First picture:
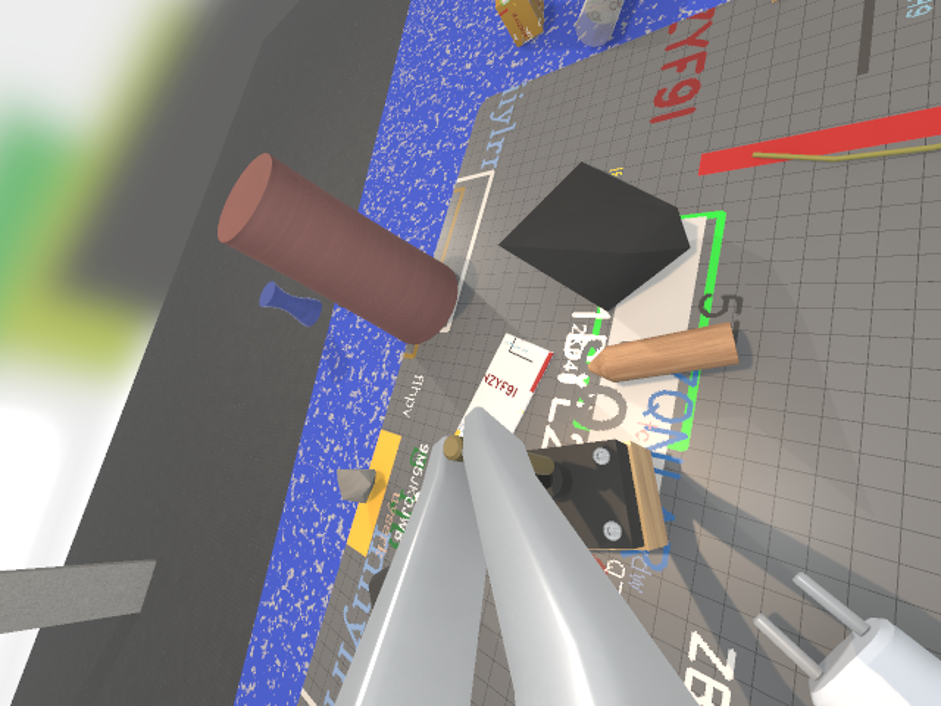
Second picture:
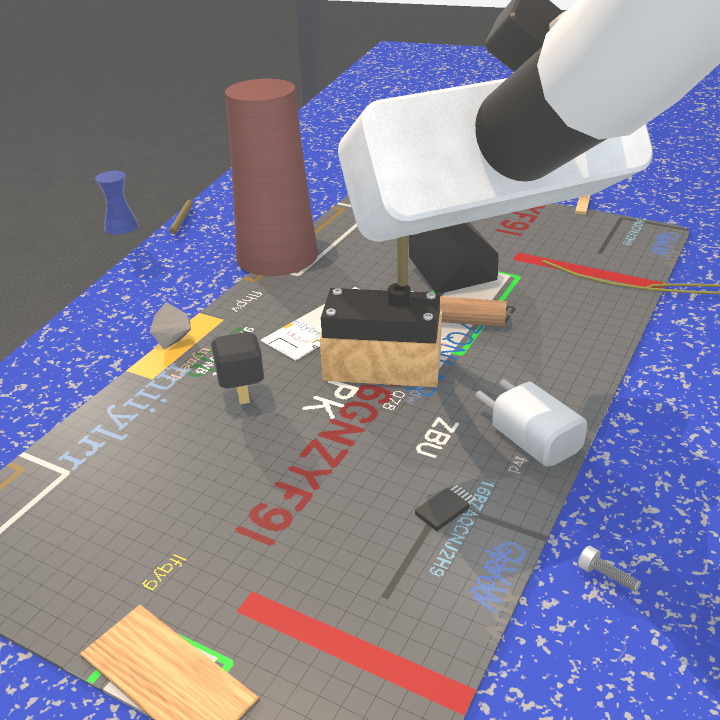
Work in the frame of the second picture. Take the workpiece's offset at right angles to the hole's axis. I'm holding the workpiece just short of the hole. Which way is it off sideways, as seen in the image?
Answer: Right.
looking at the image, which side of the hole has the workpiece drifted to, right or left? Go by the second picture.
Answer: right
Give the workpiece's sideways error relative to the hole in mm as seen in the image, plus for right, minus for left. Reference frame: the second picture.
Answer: +2 mm
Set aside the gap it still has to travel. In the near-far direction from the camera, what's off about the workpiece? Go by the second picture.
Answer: It's too far from the camera.
